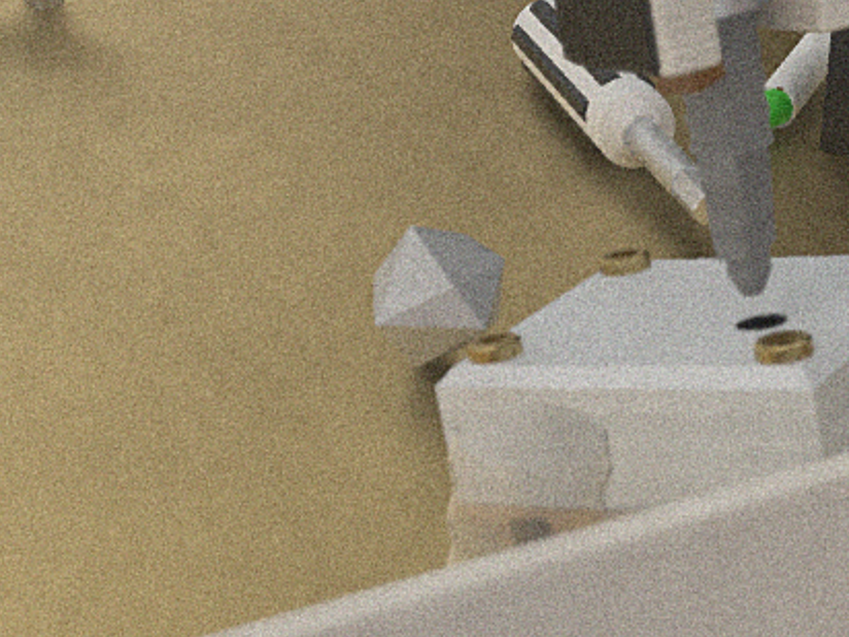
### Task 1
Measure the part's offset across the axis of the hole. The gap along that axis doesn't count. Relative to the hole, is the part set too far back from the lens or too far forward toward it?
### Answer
Too far forward toward the lens, 1.5 mm.

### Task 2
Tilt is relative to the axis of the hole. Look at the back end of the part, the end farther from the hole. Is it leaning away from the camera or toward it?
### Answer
Toward it
